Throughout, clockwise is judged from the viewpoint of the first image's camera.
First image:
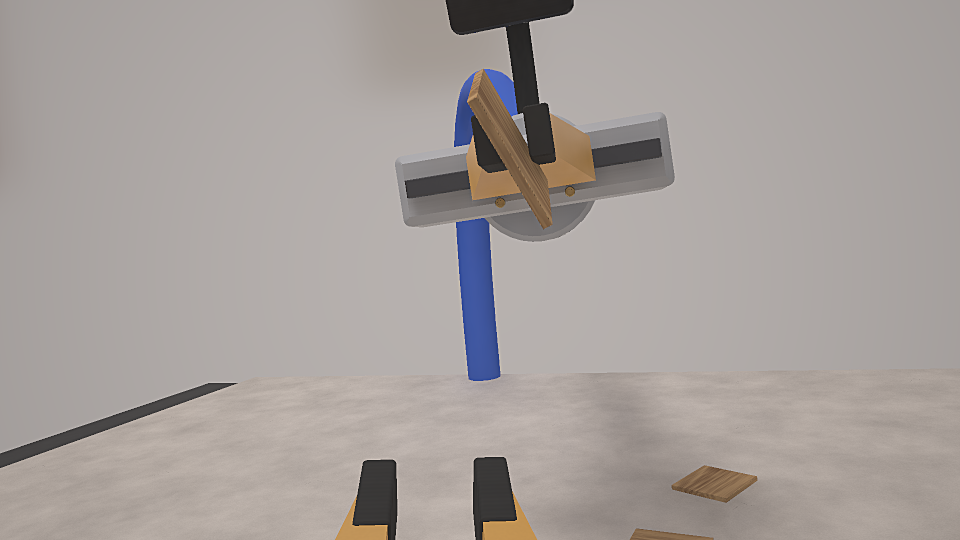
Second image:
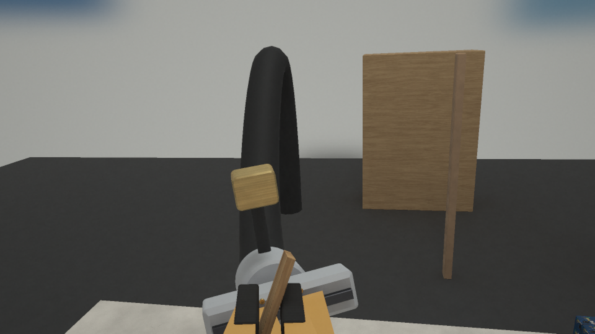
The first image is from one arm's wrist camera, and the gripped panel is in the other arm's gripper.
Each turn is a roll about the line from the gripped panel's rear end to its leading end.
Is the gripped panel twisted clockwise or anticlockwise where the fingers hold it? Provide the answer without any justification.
anticlockwise
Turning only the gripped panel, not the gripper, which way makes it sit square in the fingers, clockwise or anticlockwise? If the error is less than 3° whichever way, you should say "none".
clockwise
